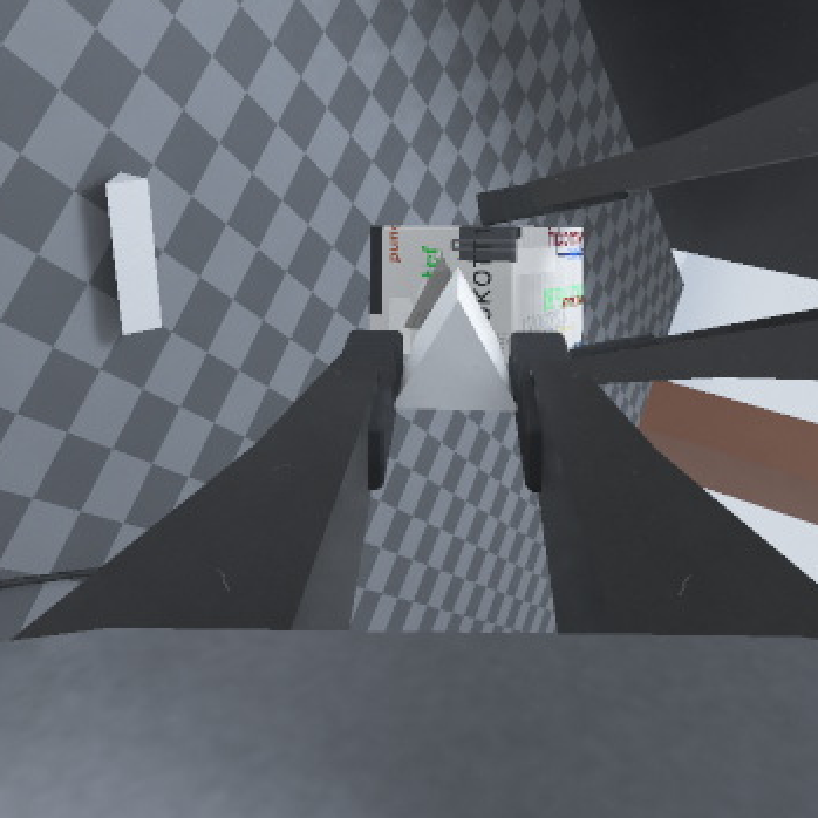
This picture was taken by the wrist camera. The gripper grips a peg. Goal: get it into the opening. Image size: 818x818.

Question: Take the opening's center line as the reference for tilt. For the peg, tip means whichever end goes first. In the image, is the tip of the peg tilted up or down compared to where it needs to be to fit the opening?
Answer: up
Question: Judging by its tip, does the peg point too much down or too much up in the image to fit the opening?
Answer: up
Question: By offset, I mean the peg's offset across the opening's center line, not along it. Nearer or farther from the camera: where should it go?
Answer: farther
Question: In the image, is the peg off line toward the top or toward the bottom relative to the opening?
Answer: Toward the bottom
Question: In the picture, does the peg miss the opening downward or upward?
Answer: It misses downward in the picture.
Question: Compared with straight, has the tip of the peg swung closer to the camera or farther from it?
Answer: farther
